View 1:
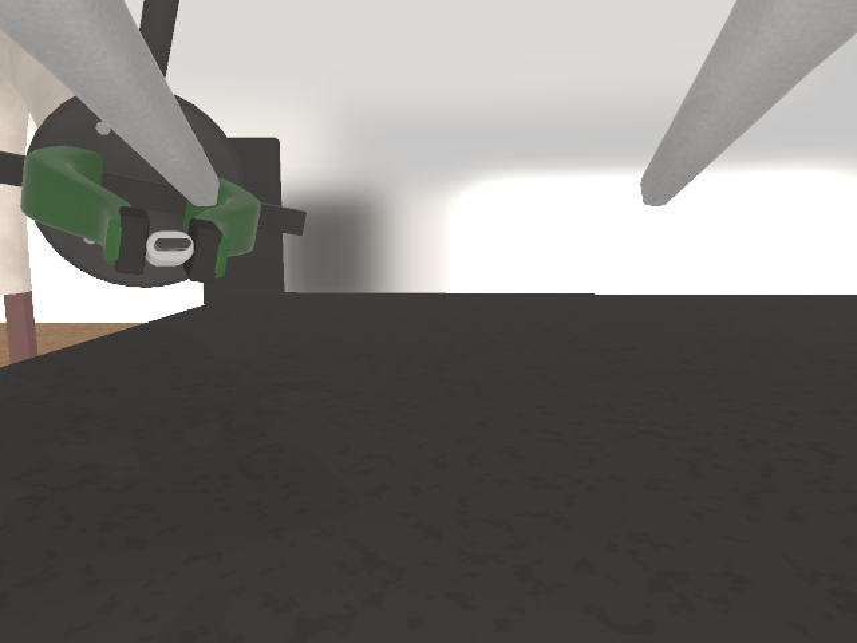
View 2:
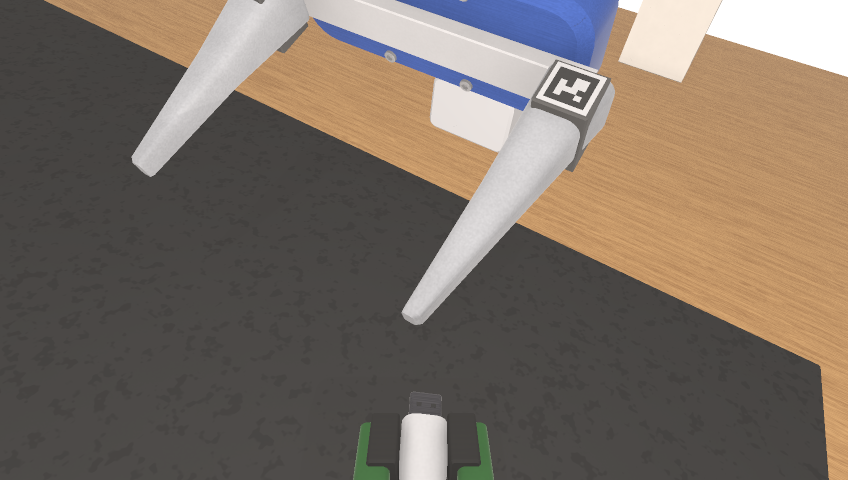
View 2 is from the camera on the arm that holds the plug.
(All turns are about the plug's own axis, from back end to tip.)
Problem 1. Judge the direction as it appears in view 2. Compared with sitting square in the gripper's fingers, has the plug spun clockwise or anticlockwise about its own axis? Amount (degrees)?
clockwise, 9°
